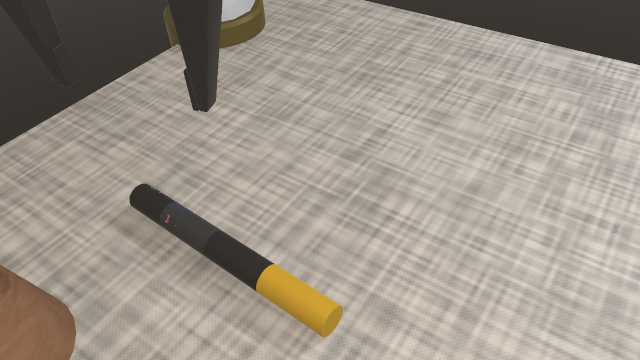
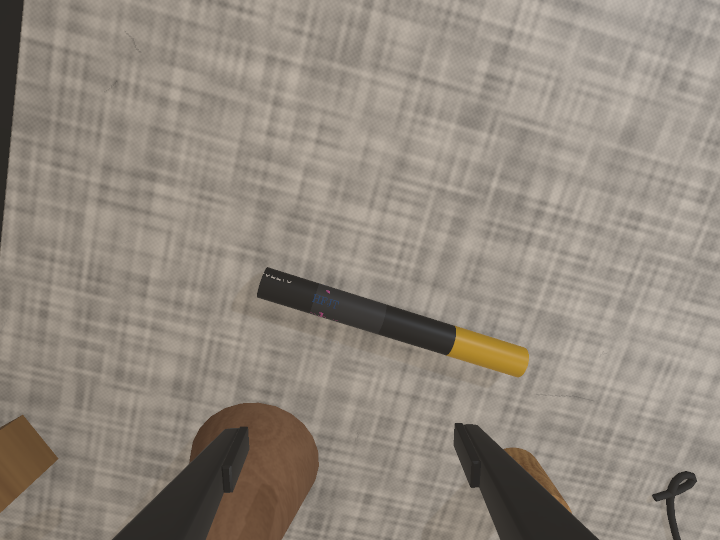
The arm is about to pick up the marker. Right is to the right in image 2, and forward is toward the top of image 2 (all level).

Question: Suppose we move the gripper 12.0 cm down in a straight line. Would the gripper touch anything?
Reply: Yes
